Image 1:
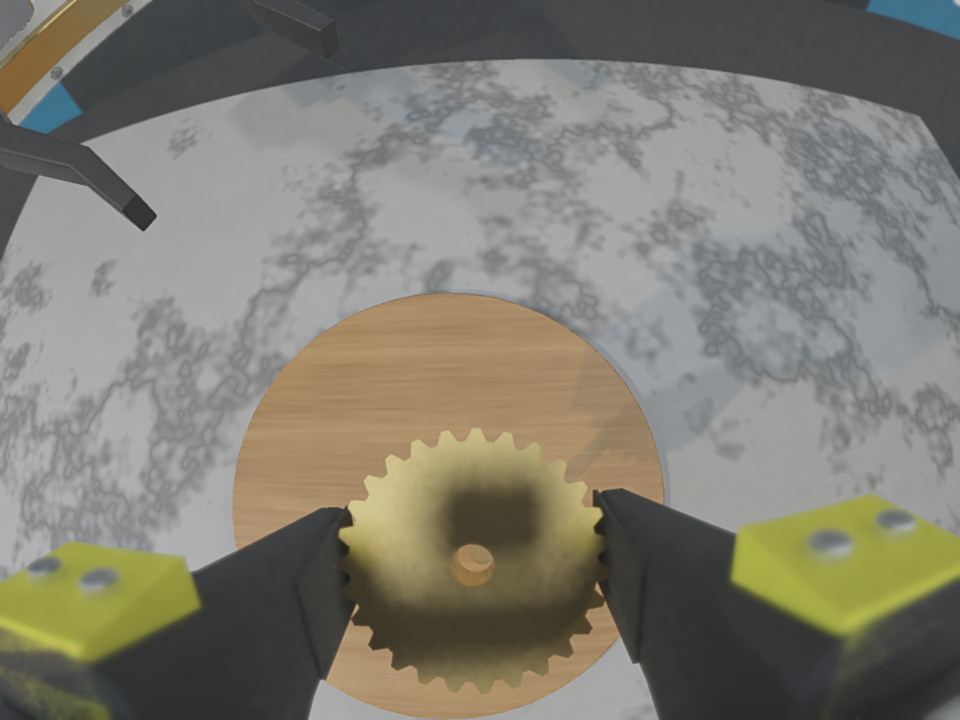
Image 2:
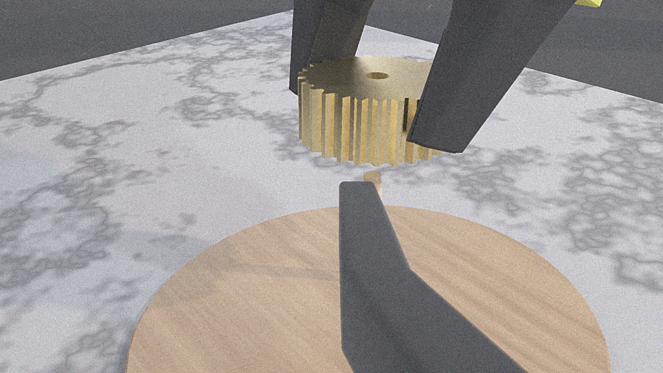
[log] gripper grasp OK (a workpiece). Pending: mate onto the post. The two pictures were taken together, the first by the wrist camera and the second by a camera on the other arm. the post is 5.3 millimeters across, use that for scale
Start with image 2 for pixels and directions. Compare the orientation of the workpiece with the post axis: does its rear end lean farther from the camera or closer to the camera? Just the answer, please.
farther

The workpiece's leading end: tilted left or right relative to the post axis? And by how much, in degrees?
3° left

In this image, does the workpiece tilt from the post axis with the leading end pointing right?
no

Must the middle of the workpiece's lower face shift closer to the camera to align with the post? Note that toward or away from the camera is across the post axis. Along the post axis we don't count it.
no

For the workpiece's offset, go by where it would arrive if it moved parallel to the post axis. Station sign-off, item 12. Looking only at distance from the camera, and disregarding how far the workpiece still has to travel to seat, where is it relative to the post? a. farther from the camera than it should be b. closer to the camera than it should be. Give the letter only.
b
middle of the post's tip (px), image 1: (482, 552)
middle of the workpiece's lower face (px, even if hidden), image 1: (475, 554)
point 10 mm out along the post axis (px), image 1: (481, 553)
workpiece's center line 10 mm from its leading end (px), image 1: (474, 560)
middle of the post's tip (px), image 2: (372, 174)
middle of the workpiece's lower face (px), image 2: (374, 135)
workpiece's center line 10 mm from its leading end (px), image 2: (376, 102)
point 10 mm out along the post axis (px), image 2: (371, 144)
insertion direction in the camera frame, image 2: [0.05, 0.87, 0.49]
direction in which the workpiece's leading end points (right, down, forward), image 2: [-0.01, 0.90, 0.44]
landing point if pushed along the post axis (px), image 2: (375, 175)
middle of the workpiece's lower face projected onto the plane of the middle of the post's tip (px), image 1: (478, 553)
